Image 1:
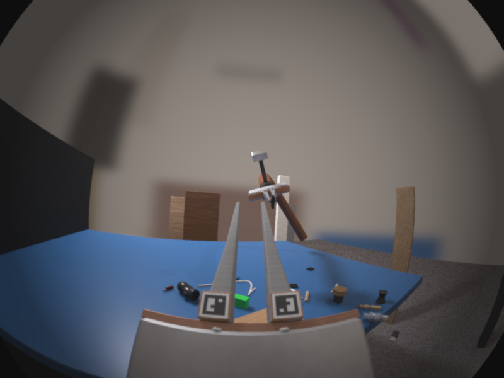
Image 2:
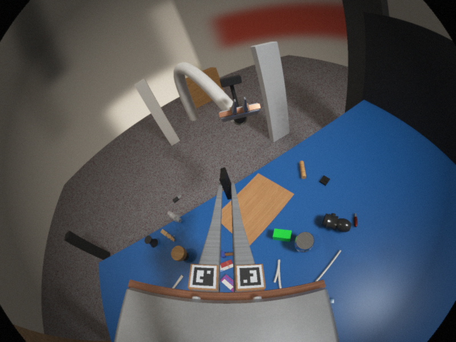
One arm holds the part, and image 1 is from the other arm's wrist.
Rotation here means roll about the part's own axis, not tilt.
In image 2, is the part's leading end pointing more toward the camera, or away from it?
away

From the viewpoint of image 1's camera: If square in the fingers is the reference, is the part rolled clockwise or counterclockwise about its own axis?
clockwise

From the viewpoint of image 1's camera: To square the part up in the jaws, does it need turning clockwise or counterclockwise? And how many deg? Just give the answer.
counterclockwise, 17°
